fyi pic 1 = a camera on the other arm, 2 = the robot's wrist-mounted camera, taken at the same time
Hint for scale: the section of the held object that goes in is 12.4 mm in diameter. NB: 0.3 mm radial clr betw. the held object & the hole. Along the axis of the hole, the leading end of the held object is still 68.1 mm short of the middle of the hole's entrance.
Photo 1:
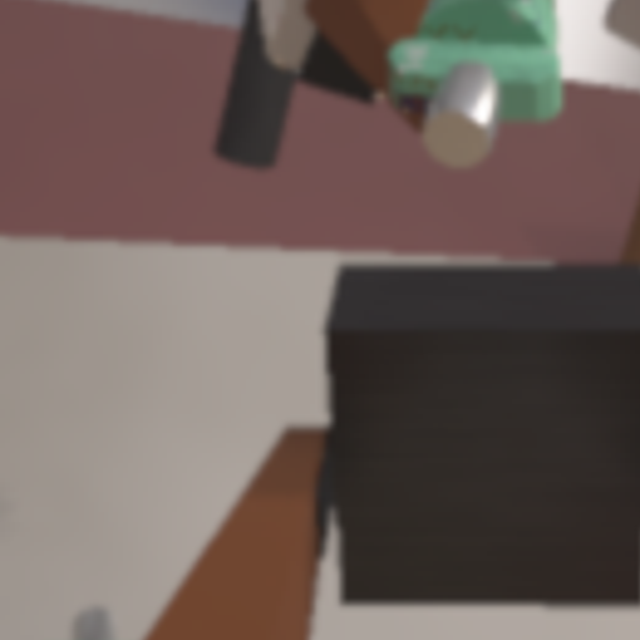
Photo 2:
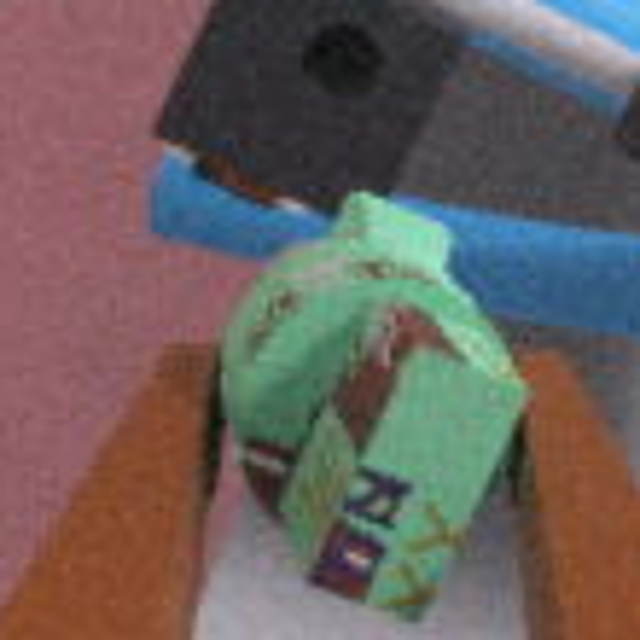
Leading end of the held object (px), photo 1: [456, 139]
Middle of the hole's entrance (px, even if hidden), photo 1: [538, 377]
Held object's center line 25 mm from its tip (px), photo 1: [479, 68]
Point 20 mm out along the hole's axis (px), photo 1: [534, 296]
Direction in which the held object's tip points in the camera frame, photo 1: [-0.15, 0.55, -0.82]
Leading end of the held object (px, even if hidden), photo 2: [308, 289]
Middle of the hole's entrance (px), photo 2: [342, 63]
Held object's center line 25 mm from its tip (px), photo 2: [347, 360]
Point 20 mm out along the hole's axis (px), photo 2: [339, 92]
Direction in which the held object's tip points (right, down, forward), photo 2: [-0.19, -0.11, 0.98]
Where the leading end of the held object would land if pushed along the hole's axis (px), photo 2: [326, 140]
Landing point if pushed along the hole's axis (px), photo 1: [439, 355]

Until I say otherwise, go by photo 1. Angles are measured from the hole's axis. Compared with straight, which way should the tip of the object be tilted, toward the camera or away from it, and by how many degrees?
Toward the camera, 9°

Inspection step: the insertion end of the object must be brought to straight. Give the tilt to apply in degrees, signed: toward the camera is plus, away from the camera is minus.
9°

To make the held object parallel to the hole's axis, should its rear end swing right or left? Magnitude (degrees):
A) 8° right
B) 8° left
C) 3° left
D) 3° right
B

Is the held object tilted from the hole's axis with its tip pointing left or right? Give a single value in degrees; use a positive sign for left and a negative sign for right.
8

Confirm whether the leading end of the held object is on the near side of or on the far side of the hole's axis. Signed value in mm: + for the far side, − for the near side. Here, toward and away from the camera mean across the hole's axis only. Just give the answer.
-3.1

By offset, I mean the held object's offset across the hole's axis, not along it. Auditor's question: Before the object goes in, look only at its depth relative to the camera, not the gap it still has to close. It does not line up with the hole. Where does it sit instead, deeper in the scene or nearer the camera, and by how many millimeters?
Nearer the camera, 3.1 mm

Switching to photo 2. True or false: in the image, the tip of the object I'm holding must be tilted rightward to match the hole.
True

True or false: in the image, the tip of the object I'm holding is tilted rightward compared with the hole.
False
